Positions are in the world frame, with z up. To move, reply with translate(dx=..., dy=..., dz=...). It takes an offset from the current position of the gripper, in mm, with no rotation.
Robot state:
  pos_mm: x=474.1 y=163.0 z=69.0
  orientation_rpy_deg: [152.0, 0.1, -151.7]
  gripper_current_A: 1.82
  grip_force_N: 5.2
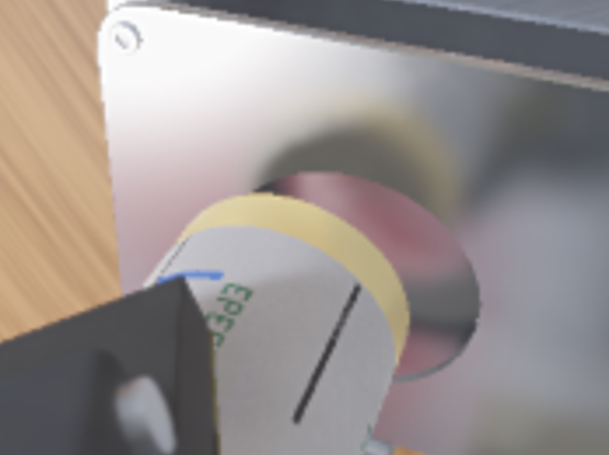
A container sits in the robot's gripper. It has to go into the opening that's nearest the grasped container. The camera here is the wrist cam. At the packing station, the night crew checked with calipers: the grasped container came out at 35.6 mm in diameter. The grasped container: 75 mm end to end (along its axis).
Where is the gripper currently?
x=474.1 y=163.0 z=69.0
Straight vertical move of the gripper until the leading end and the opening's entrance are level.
translate(dx=0.0, dy=0.0, dz=-10.5)
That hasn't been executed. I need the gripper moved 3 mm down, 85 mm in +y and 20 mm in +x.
translate(dx=20.0, dy=85.0, dz=-3.0)
